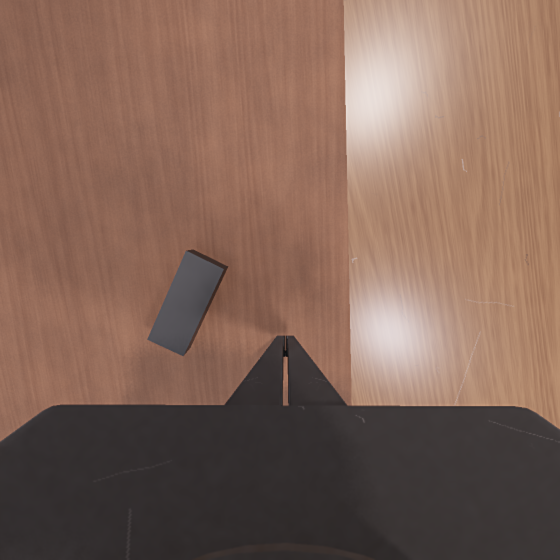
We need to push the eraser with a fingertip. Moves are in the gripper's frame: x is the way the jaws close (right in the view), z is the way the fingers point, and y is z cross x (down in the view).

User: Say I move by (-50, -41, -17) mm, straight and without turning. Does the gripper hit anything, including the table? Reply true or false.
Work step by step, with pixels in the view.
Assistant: Path of the gripper's tip: (285, 338) to (187, 274)
Height above the table: 7 mm to 24 mm
Nothing is in the way.
Answer: false
